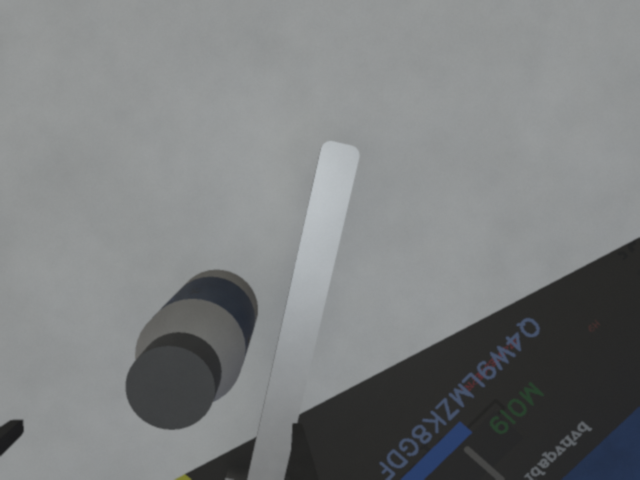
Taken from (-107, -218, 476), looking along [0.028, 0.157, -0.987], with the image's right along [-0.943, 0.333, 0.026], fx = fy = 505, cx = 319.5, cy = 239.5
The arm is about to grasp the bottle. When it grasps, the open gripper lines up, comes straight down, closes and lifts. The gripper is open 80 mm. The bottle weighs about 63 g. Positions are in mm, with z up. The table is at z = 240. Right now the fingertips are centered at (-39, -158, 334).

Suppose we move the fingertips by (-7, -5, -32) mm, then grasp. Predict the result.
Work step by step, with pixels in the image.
Open fingertips: (86, 361) and (309, 365)
Their height above the table: 62 mm
Way in: clear.
The fingers overlap it by 24 mm from their tips.
Width at the pads: 36 mm
Once gripped, the pads press on it about 25° from head-on.
Weight: about 63 g
Center of mass: (201, 336), 2 mm horizontally from the middle of where it's gripped
The pads can hold that.
Answer: It's held firmly, and lifts cleanly.

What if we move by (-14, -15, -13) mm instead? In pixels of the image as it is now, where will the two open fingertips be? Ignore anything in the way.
(69, 348) and (319, 352)

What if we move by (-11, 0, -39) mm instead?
(107, 362) and (321, 365)

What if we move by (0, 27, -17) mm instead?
(84, 468) and (320, 471)
